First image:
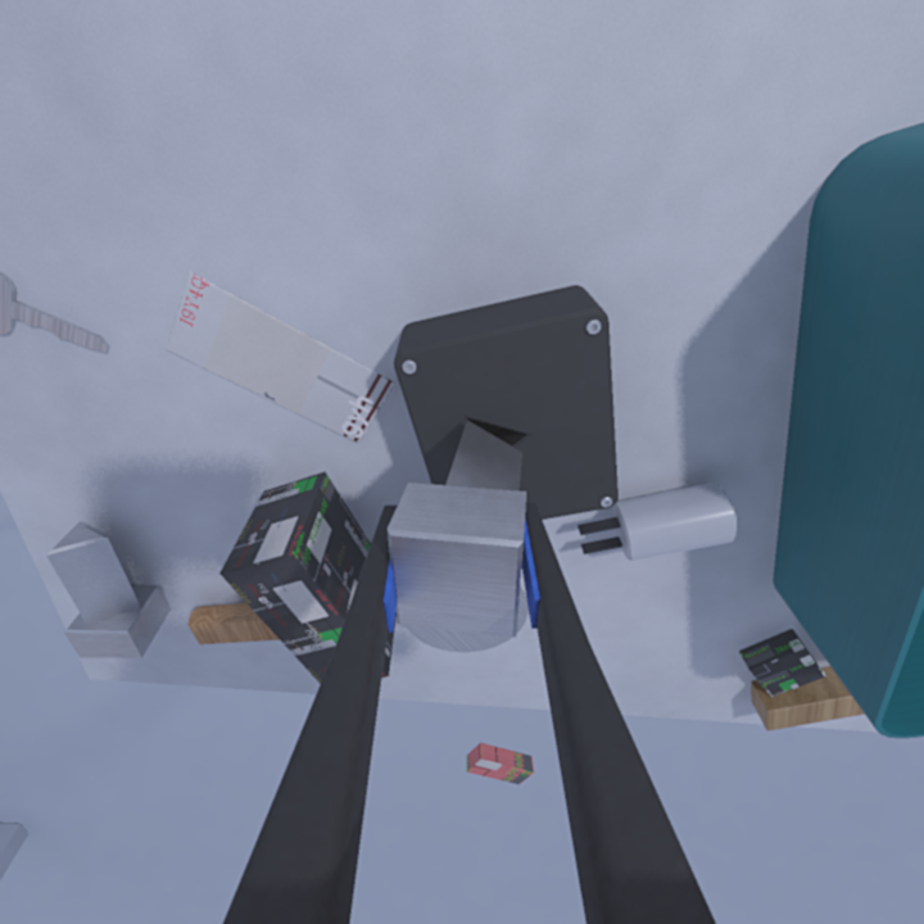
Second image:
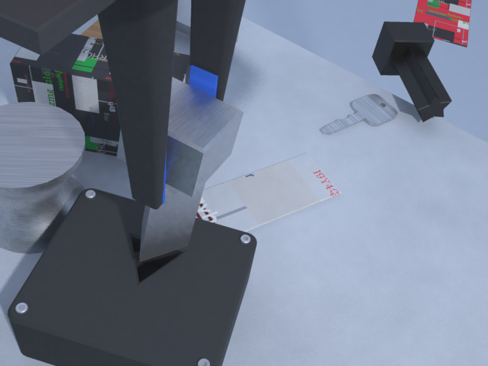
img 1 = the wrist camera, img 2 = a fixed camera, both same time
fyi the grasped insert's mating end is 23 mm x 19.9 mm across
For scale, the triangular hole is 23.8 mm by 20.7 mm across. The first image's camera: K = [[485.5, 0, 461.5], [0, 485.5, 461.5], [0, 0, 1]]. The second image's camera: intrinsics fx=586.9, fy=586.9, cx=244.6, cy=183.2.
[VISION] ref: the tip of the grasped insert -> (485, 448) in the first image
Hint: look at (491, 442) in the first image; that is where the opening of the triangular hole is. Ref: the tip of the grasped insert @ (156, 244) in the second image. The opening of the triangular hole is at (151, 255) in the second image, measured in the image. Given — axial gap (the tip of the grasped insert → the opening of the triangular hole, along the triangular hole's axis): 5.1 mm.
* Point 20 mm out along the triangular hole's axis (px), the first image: (495, 473)
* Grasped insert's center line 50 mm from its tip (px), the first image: (466, 535)
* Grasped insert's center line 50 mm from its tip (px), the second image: (176, 154)
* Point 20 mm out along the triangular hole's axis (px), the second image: (151, 226)
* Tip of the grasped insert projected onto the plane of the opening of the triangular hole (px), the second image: (156, 251)
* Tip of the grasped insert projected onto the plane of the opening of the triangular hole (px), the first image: (485, 441)
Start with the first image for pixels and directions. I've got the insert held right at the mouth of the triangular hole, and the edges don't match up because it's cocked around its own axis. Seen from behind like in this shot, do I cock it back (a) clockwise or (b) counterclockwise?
b
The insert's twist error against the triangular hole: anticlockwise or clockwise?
The twist error is clockwise.
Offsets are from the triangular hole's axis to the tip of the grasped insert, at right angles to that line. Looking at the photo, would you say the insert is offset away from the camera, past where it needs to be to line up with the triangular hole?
No
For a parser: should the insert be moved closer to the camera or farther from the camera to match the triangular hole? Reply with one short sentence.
It should be moved farther from the camera.
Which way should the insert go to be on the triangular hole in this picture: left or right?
right
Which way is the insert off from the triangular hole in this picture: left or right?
left
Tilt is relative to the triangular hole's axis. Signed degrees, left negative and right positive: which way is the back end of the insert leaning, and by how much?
-9°
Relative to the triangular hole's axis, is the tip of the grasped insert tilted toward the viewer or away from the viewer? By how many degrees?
Away, 5 degrees
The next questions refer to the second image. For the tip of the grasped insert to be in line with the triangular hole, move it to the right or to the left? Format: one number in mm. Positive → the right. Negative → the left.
-1.9
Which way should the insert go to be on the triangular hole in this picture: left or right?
left
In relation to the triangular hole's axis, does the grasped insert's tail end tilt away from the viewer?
Yes
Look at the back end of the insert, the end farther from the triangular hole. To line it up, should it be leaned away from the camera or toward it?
Toward it
